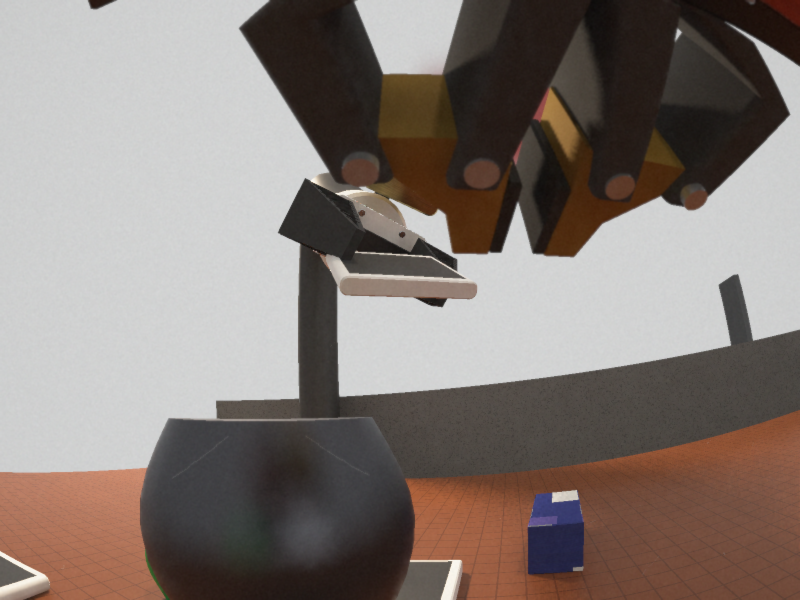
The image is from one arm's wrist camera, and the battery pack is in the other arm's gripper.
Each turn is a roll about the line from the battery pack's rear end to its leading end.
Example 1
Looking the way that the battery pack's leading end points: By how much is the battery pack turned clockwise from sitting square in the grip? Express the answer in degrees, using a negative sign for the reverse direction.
23

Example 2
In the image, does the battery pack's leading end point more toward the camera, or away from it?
Toward
